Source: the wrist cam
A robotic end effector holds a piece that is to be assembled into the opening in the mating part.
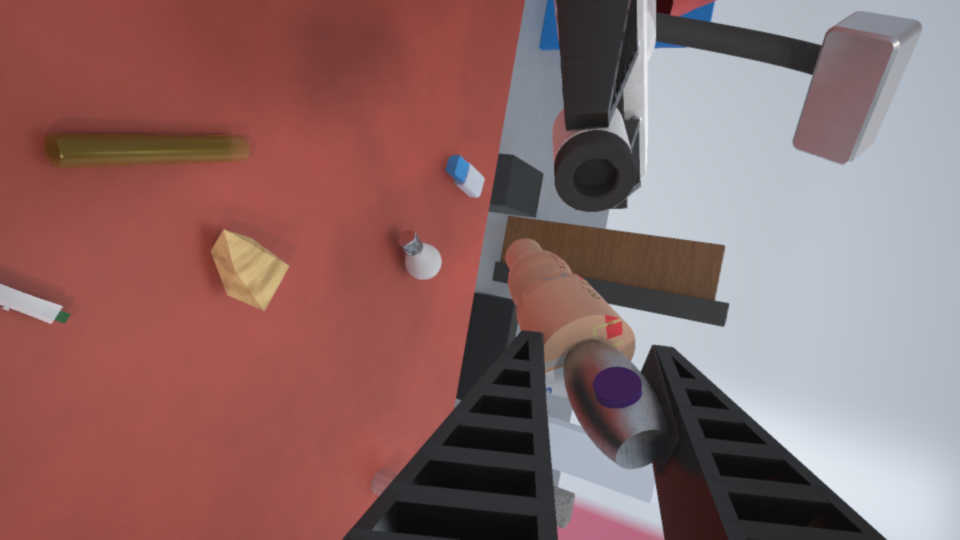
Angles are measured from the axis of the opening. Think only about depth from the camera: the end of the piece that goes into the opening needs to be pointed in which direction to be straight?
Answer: Toward the camera
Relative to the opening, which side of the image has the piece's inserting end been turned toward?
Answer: Left
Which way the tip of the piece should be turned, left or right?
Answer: It should be turned to the right.
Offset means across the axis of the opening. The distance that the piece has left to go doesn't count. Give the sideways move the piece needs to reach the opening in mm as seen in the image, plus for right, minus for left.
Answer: +26.1 mm
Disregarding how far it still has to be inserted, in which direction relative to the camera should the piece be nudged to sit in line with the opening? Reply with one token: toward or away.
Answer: toward
